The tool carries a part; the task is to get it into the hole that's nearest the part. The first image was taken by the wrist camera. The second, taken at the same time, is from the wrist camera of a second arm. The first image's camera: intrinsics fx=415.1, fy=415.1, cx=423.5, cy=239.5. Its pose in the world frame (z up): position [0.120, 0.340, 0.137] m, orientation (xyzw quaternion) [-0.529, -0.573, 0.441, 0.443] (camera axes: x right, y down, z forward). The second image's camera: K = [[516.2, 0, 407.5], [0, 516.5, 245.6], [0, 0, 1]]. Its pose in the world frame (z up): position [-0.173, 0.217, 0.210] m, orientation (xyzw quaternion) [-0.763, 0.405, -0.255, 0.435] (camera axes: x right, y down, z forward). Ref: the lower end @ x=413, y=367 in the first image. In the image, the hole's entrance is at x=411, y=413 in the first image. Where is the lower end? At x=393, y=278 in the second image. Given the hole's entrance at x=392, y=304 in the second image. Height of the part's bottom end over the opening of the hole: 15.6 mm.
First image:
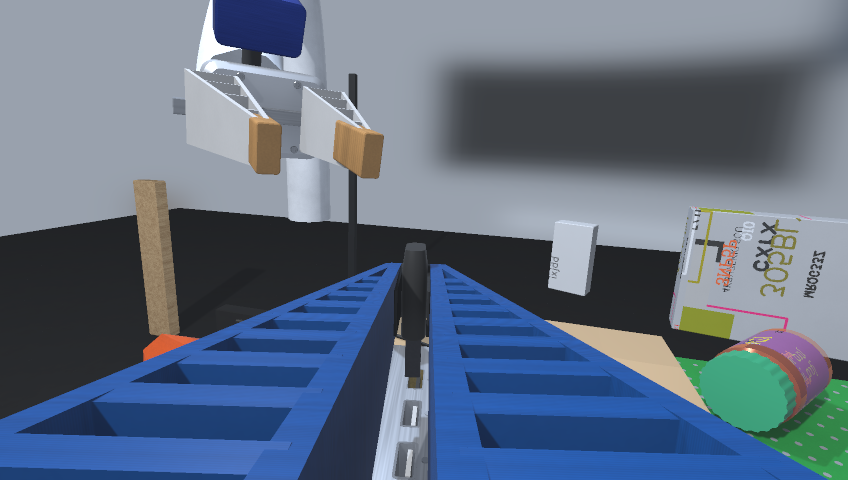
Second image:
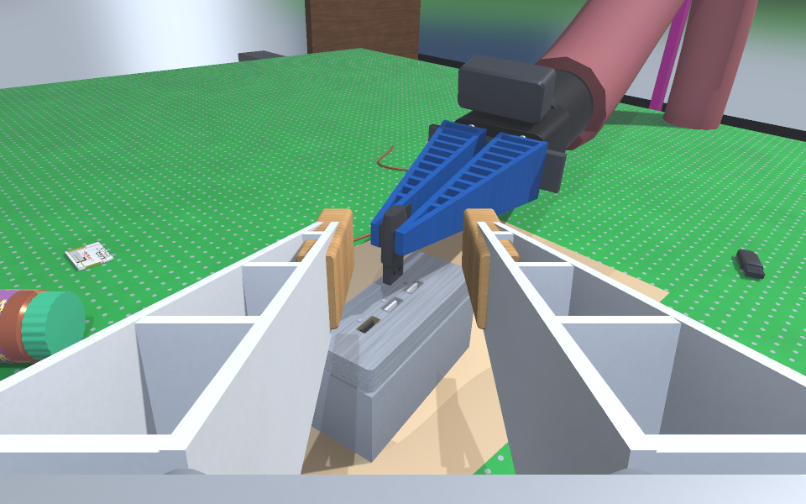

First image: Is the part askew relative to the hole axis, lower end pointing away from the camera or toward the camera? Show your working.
If it were straight, the part would be seen about 60° from end-on
It's seen about 62° from end-on
Its back end leans 62 - 60 = 2° away from the camera, so its lower end points toward the camera
Final answer: Toward

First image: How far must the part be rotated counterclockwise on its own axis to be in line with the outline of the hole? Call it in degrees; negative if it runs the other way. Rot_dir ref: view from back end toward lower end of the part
-2

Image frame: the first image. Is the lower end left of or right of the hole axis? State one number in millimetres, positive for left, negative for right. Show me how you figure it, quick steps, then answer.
Lower end at x=413, y=367, hole at x=411, y=413
Gap along the axis ≈ 15.6 mm
Pushed straight in, it lands at x=411, y=413
Its miss has a component of 0.1 px left
Scale that way ≈ 3.18 px/mm
Offset = 0.1 / 3.18 = 0.0 mm
Final answer: 0.0

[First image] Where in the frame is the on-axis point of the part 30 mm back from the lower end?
x=415, y=272

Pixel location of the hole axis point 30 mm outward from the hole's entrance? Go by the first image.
x=414, y=324

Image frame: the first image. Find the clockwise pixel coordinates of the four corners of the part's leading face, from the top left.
x=406, y=358, x=420, y=359, x=420, y=378, x=404, y=377

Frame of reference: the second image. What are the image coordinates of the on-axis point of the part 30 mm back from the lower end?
x=394, y=225

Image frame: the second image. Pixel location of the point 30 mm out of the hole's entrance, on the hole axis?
x=393, y=253

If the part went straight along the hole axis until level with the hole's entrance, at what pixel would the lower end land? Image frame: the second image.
x=392, y=304
